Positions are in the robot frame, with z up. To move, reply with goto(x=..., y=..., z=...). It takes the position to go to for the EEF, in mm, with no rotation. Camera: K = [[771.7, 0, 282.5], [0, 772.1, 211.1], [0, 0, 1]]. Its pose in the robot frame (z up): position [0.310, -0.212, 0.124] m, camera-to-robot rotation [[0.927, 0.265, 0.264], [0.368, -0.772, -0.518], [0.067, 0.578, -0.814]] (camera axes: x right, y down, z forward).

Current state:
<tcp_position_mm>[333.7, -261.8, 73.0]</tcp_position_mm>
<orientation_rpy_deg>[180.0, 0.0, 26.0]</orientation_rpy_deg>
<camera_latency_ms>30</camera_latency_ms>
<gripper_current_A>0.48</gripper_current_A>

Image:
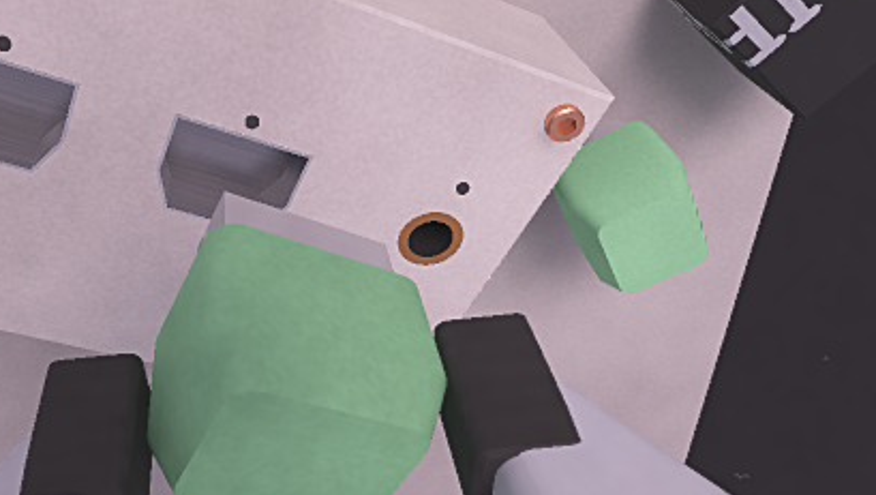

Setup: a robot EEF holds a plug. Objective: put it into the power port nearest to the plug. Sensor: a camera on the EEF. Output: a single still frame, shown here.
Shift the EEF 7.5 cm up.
goto(x=333.7, y=-261.8, z=148.0)
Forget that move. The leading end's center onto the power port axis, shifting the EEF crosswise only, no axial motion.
goto(x=330.5, y=-269.5, z=73.0)
